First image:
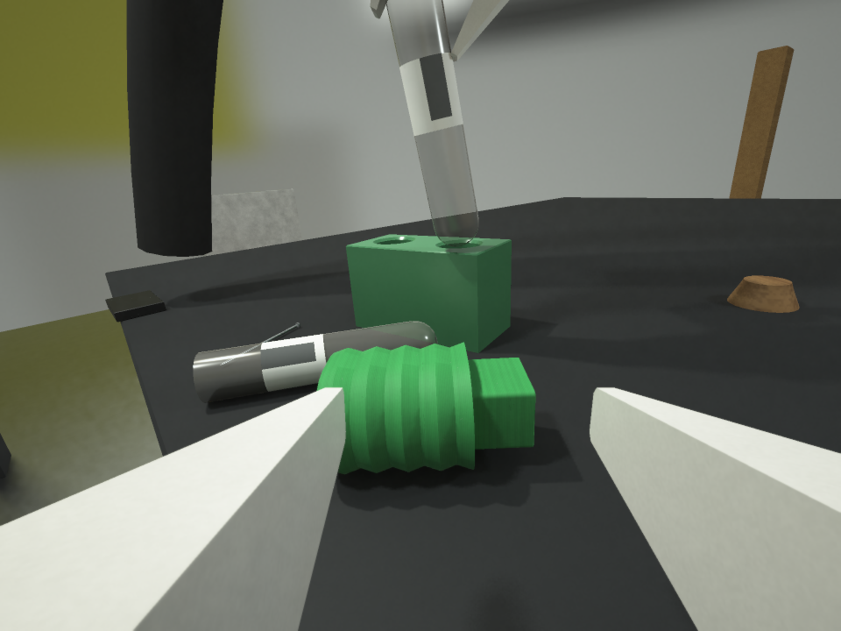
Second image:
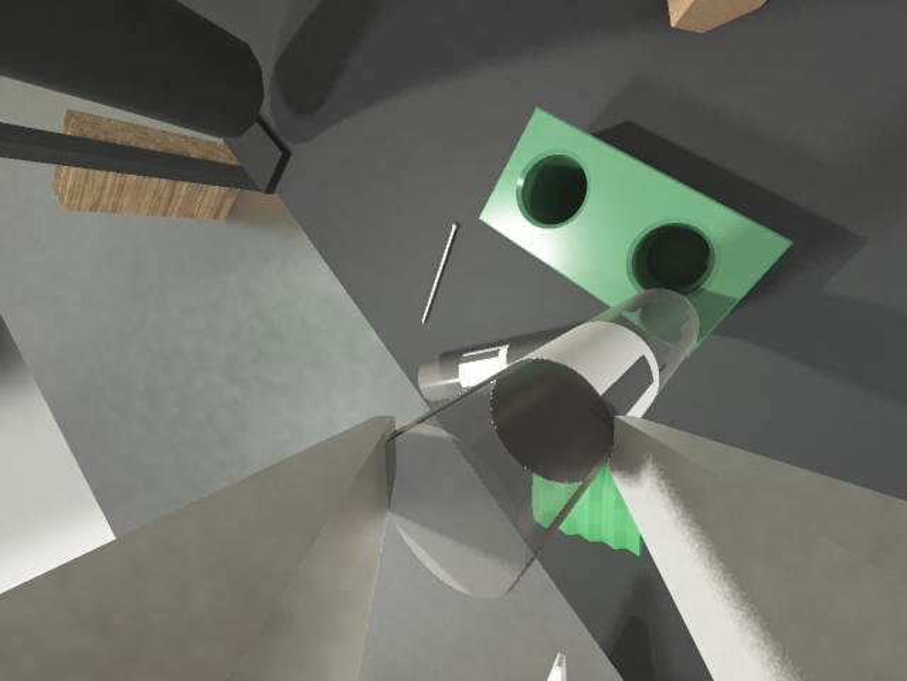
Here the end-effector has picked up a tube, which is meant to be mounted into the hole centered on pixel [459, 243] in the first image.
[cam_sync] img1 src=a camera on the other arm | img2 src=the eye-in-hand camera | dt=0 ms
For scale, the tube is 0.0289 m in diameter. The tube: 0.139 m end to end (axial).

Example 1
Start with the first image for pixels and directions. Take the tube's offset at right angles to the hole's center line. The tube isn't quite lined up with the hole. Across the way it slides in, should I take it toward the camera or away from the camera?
away
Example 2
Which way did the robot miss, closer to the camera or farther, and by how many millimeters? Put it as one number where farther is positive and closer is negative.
-23 mm
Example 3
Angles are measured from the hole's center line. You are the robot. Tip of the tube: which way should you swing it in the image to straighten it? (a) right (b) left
b
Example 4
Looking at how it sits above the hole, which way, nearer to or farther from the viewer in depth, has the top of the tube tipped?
Toward the viewer
